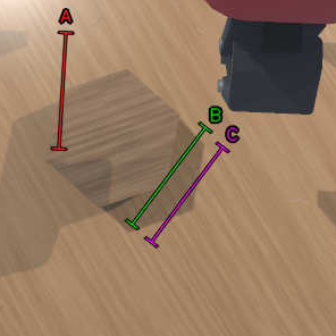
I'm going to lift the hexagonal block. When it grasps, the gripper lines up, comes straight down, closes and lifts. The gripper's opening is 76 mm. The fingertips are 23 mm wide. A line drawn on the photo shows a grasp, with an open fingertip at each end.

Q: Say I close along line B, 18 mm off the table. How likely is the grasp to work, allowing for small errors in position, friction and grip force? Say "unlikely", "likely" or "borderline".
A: unlikely
